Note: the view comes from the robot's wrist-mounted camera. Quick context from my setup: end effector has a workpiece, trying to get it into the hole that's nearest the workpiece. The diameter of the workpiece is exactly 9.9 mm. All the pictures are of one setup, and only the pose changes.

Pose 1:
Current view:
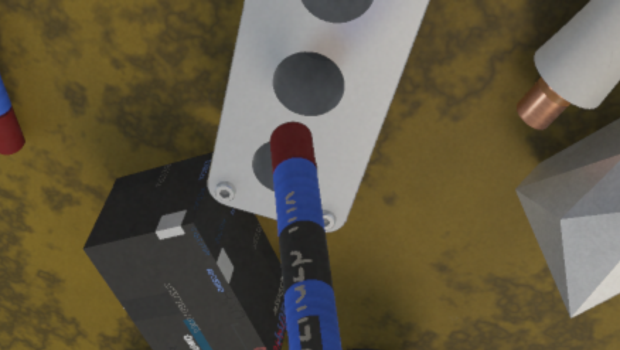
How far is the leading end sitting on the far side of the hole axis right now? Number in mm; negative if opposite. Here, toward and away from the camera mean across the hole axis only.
5.5
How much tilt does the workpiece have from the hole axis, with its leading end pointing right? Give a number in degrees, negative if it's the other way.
-15
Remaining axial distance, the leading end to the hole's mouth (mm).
13.6 mm

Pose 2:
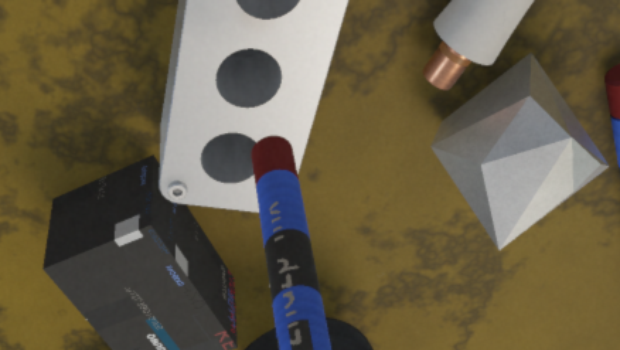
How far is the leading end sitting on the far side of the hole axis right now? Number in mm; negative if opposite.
-0.1
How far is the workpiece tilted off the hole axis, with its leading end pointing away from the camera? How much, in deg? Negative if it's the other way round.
0
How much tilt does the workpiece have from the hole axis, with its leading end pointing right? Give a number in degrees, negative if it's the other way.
-2
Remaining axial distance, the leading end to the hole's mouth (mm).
31.8 mm

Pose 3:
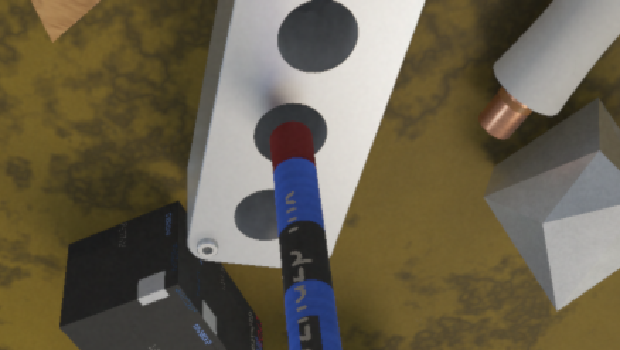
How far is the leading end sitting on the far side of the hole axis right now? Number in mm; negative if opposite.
0.0
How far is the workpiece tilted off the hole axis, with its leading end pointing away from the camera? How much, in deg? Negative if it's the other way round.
0
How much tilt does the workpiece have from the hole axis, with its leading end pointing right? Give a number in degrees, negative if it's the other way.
0
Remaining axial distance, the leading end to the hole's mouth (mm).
0.7 mm
